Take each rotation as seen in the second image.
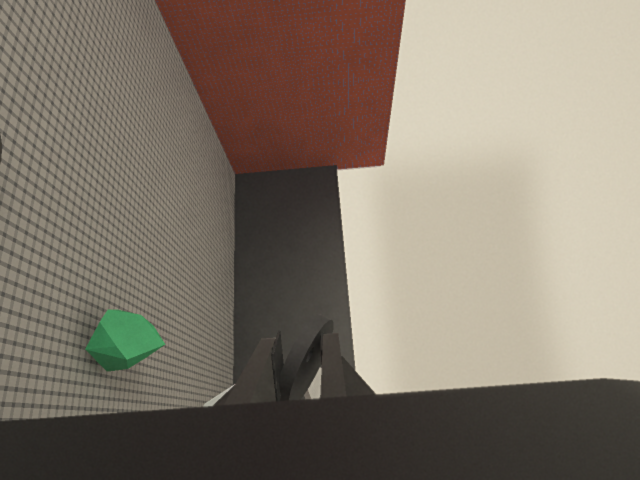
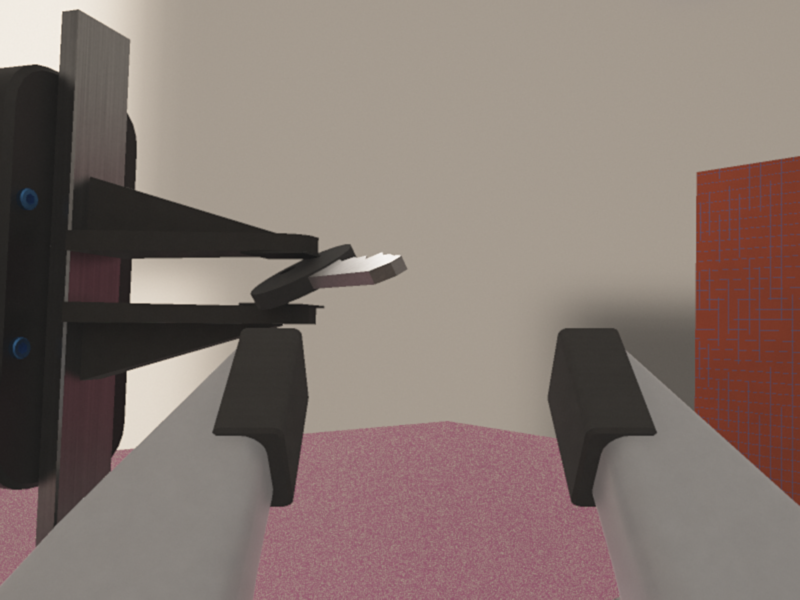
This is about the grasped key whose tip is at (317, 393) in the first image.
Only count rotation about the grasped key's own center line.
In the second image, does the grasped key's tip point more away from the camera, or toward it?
Toward
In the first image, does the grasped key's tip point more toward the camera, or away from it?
Away
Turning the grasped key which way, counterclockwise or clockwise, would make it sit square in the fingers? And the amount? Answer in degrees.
Clockwise, 31 degrees
